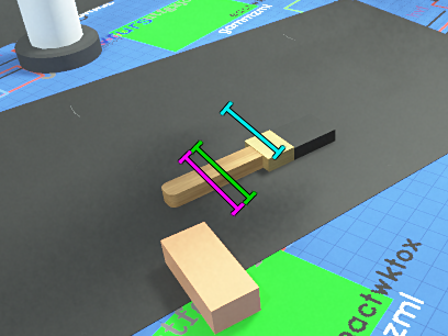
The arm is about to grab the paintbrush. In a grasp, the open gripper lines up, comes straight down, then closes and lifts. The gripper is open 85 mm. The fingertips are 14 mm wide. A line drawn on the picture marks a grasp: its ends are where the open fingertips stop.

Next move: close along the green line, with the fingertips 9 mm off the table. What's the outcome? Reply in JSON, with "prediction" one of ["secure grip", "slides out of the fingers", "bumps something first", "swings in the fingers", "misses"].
{"prediction": "secure grip"}
